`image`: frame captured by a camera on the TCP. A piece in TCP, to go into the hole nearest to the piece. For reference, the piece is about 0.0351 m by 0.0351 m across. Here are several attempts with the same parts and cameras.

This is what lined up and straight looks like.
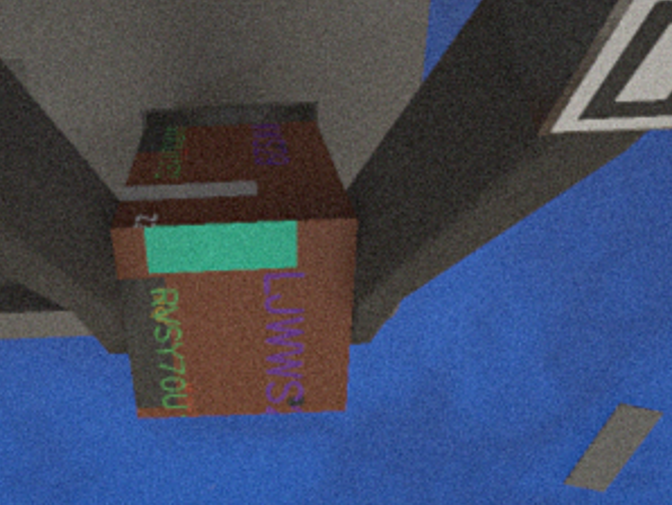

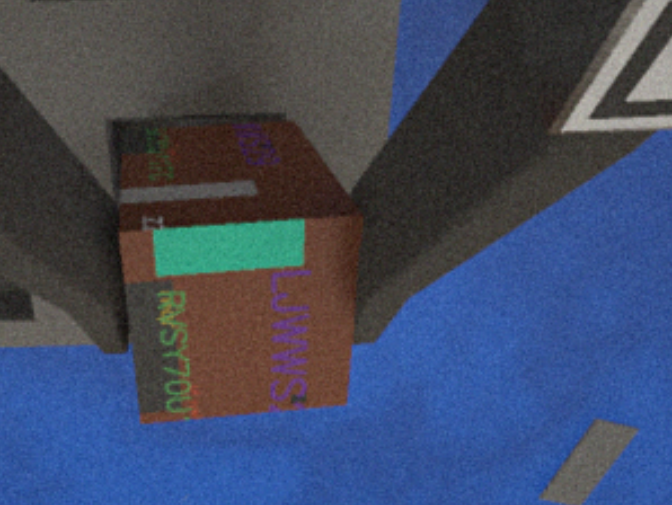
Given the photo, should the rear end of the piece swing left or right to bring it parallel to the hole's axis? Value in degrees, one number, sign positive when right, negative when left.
-6
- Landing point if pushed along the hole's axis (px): [212, 195]
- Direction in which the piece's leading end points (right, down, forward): [-0.11, -0.50, 0.86]
